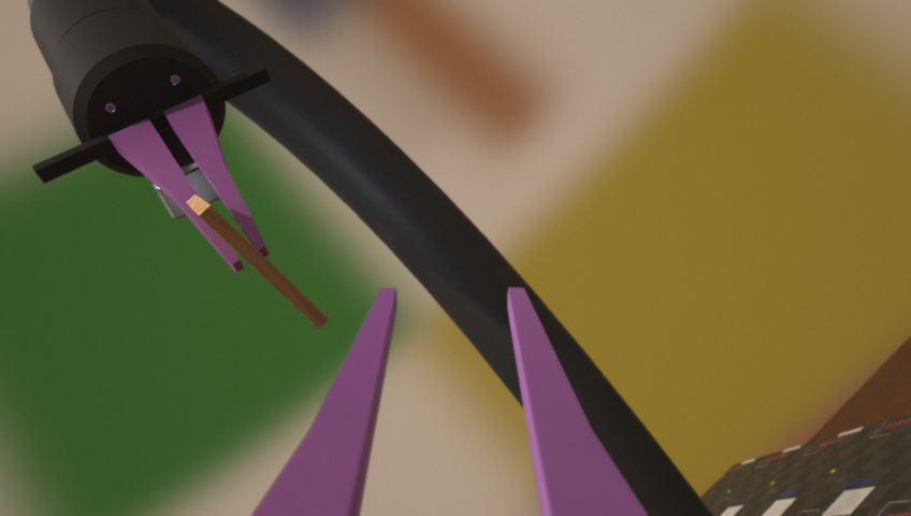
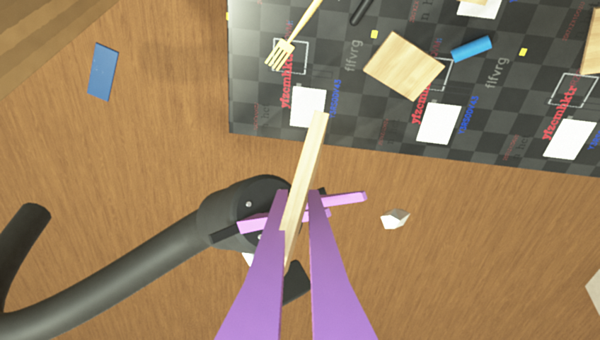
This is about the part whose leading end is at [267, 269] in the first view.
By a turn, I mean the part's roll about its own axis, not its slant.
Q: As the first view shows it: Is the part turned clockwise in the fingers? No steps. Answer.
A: no
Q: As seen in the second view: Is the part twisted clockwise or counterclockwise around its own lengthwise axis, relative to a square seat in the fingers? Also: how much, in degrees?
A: clockwise, 16°
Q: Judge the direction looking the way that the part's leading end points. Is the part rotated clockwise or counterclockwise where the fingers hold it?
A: clockwise
